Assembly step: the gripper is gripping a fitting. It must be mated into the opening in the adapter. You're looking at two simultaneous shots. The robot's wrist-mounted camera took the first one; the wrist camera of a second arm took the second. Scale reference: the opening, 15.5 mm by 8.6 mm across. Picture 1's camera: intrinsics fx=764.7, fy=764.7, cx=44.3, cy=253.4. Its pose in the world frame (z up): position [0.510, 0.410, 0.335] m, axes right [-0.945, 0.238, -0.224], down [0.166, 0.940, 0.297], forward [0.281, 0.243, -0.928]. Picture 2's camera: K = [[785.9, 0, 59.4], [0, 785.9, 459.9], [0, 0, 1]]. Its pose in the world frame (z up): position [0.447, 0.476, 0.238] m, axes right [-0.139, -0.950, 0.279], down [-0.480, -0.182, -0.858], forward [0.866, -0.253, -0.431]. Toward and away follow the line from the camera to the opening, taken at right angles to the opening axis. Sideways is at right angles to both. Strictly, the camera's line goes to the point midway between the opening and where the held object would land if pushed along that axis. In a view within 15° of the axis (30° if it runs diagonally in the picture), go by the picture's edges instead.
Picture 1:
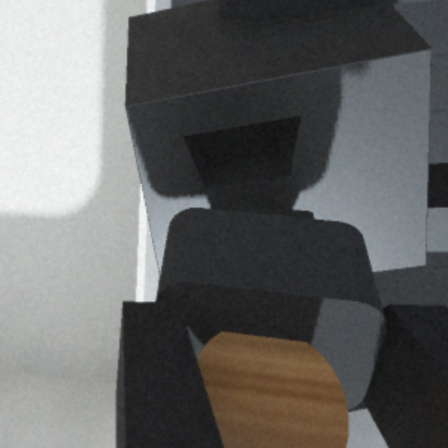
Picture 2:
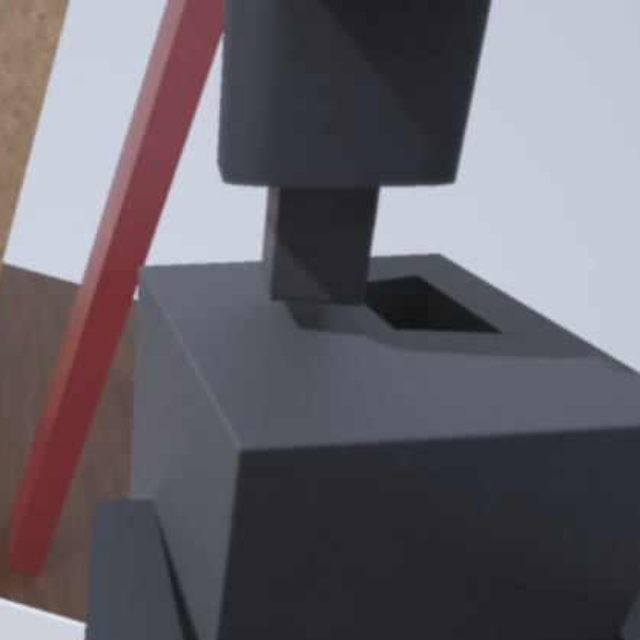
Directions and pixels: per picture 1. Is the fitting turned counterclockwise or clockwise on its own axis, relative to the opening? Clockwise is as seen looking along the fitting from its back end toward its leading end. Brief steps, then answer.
Across its leading end, its midline runs from (211, 222) to (304, 231)
Matched to the opening, that would run from (211, 231) to (305, 222)
So it's rolled about 14° clockwise
Answer: clockwise
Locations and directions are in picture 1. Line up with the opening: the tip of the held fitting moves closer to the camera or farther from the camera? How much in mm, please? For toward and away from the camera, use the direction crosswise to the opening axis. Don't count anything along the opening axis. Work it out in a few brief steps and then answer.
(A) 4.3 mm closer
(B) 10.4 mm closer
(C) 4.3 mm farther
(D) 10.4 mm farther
Picture 1: leading end at (257, 226), opening at (244, 154)
Picture 2: leading end at (306, 287), opening at (412, 303)
Let g be the gap along the axis, d the offset away from picture 1's camera, and s the offset to the right in picture 1
s ≈ -0.5 mm
In picture 1 it looks 10.3 mm out along the axis: 0.47 g + 0.89 d = 10.3
In picture 2 it looks 0.3 mm out along the axis: 0.95 g - 0.19 d - 0.26 s = 0.3
Solving: g = 2.3 mm, d = 10.4 mm
Answer: B
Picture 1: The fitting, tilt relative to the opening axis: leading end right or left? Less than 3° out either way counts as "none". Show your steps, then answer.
Leading end at (257, 226)
30 mm back along its center line: (261, 374)
If it were straight, that would be at (292, 372)
The difference has a component of 30.2 px left
At about 9.43 px/mm, that's 30.2 / 9.43 = 3.2 mm
Its back end leans asin(3.2 / 30) = 6° that way, so its leading end points right
Answer: right
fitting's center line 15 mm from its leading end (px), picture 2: (327, 102)
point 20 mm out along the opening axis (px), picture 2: (467, 60)
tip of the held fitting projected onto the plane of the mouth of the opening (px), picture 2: (302, 311)
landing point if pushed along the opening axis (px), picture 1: (255, 218)
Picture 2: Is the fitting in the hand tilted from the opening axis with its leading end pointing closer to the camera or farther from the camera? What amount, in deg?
6° closer
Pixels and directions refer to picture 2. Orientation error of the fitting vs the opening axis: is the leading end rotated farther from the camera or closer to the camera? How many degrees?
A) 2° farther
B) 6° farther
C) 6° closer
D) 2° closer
C
